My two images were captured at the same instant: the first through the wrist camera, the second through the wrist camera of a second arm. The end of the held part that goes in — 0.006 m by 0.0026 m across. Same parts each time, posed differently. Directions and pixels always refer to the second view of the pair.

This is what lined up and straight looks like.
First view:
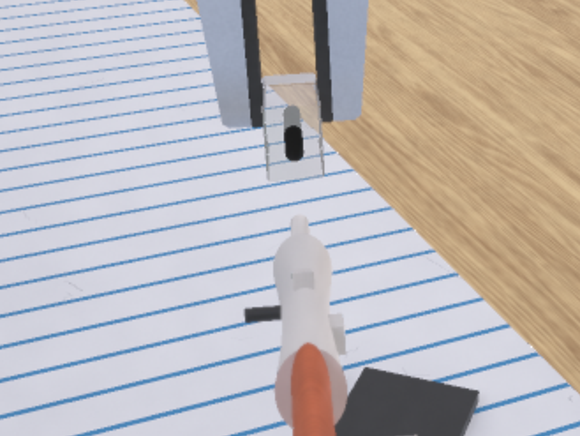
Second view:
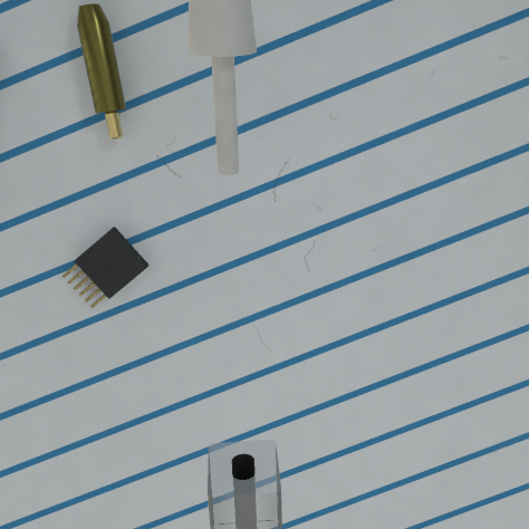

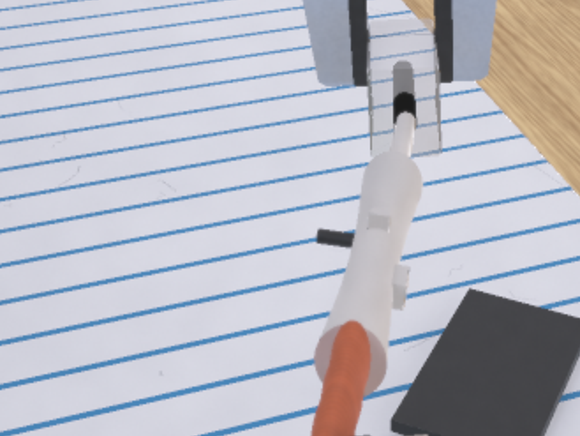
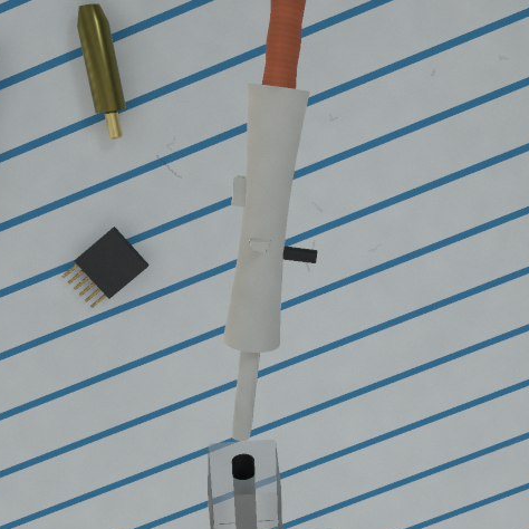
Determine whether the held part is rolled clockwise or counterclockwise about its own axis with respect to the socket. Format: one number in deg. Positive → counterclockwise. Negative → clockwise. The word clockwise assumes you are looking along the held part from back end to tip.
-7

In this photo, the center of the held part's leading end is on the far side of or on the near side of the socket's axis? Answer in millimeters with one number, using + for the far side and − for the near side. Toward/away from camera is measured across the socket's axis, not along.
0.1

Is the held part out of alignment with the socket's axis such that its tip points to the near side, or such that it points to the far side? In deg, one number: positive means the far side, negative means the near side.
-9

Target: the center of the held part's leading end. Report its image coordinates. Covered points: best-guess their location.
(241, 433)

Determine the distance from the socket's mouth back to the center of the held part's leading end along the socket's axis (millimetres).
5.7 mm

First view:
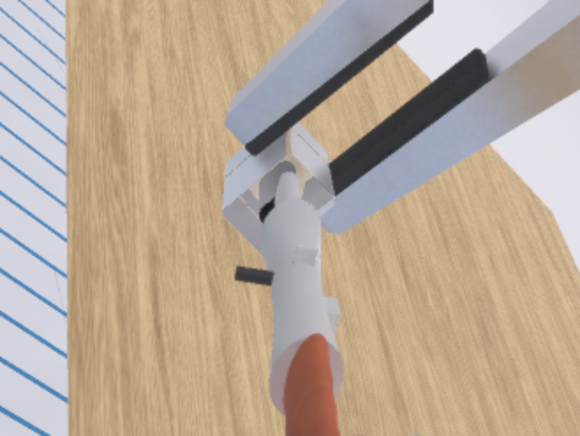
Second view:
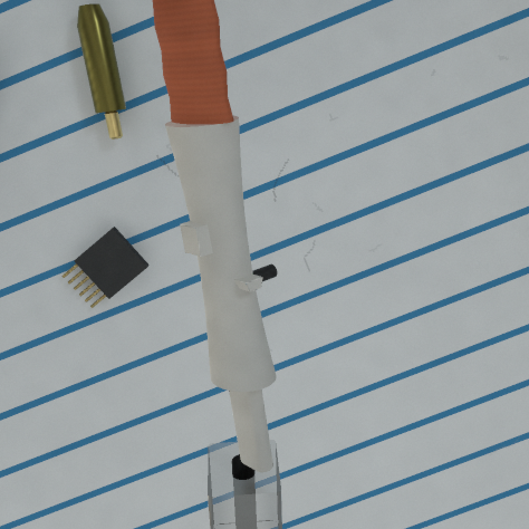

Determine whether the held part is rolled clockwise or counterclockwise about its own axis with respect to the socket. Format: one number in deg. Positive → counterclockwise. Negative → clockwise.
36

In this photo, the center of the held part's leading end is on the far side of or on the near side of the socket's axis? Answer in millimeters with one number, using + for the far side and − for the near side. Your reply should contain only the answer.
-3.1

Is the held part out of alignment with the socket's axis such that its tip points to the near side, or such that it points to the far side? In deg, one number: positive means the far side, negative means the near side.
-3

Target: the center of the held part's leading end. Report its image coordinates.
(257, 463)

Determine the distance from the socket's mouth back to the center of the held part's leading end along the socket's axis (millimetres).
2.4 mm

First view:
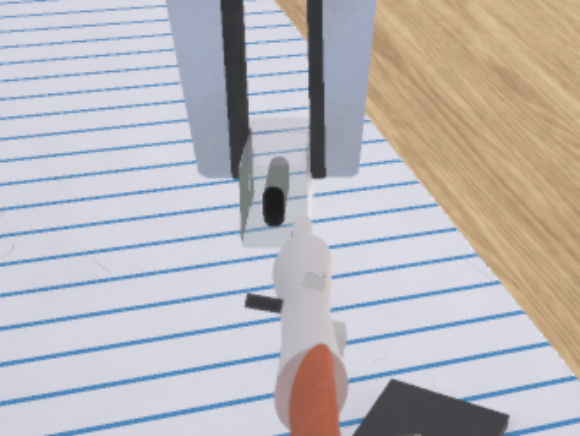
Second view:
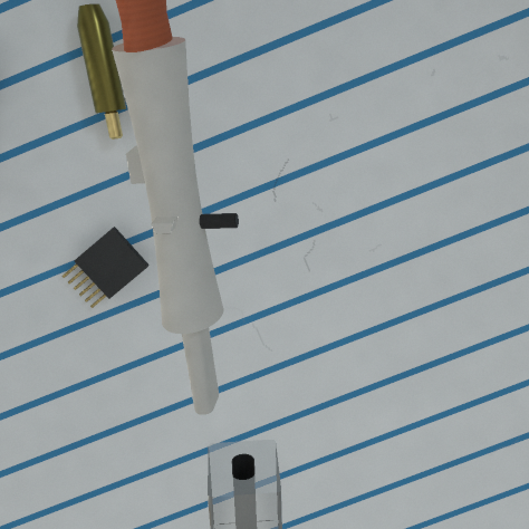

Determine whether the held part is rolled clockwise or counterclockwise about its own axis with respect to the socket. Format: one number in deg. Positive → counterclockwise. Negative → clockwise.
-13

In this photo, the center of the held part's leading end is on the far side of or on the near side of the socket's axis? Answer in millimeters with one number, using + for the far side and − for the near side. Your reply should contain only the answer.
-0.3

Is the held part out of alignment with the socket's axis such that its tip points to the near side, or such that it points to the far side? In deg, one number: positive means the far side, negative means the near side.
2

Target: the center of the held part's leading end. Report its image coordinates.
(207, 403)

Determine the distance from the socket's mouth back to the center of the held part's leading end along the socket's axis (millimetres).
11.2 mm
